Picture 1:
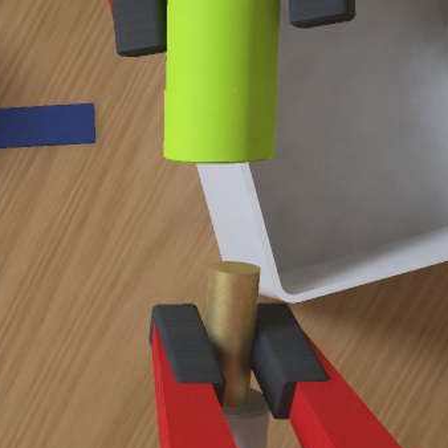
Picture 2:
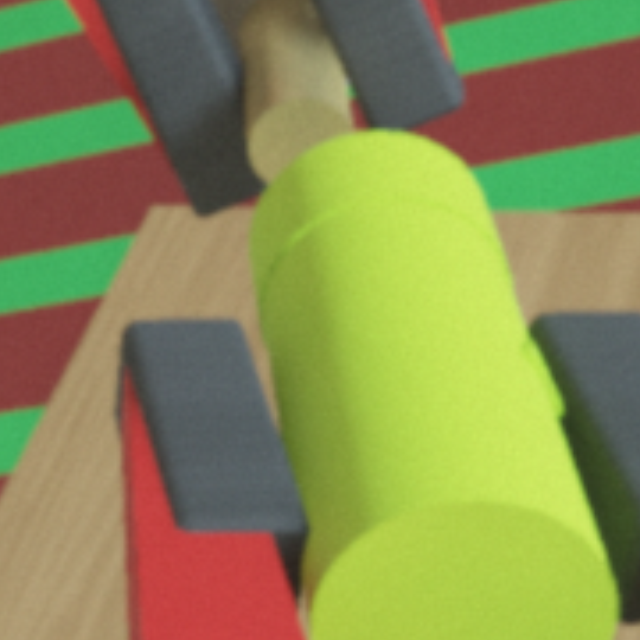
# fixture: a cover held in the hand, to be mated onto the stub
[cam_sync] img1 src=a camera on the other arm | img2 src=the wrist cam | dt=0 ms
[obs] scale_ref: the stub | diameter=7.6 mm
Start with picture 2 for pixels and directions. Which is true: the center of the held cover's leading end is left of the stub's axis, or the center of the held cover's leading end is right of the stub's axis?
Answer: right
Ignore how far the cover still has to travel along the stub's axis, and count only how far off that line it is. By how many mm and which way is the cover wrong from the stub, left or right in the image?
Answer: 4 mm right
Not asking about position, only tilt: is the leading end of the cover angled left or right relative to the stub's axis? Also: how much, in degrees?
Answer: 2.2° left
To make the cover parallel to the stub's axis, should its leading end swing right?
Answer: yes
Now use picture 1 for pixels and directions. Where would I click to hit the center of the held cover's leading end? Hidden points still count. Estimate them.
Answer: [218, 157]
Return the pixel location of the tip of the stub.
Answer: [234, 267]
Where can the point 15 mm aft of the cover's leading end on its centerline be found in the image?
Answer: [221, 48]
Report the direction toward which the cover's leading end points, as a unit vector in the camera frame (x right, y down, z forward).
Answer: [0.04, 0.95, 0.31]
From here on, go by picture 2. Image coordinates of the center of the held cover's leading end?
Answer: [366, 237]
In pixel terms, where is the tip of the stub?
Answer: [301, 145]
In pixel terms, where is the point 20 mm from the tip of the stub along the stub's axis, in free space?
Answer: [316, 279]
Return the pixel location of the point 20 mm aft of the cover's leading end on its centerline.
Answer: [405, 394]
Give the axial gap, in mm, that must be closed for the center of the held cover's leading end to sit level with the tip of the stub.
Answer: 16 mm
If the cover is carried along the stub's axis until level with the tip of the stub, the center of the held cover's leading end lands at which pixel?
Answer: [349, 129]
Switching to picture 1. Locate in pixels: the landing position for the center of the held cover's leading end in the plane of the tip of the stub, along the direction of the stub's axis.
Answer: [210, 267]
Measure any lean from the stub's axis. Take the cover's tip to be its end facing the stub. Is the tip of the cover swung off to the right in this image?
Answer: Yes.
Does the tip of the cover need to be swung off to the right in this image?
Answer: No.
